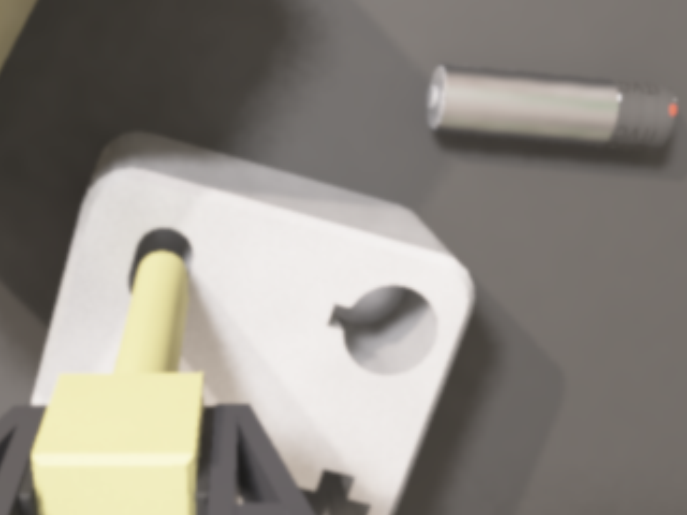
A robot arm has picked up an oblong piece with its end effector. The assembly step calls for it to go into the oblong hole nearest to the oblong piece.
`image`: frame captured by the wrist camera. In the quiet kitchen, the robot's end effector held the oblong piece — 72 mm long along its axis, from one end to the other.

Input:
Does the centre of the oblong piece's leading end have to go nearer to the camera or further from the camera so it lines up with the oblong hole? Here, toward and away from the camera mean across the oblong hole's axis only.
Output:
nearer
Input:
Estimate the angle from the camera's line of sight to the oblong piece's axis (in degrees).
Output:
25
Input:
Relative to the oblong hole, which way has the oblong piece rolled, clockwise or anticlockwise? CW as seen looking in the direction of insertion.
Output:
anticlockwise
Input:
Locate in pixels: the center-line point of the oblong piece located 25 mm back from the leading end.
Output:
(151, 350)
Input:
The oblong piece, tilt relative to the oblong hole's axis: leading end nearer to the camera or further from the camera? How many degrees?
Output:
8° nearer
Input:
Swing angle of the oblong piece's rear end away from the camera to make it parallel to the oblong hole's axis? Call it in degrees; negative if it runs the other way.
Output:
-8
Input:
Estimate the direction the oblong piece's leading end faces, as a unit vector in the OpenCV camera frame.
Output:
[0.00, -0.45, 0.89]
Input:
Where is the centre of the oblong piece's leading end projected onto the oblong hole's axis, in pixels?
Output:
(160, 270)
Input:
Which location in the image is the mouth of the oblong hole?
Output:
(160, 268)
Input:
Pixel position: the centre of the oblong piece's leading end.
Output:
(163, 286)
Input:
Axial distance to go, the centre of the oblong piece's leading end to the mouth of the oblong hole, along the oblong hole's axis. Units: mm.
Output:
1.1 mm
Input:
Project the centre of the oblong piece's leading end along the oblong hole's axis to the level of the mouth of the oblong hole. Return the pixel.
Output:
(163, 285)
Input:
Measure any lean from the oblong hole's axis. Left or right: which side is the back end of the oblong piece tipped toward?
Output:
Left
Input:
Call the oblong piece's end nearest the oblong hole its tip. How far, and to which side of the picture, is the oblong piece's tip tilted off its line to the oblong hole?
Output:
4° to the right
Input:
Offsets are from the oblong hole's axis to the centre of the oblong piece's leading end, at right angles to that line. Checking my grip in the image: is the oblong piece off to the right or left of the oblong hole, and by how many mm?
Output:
Right, 0.7 mm
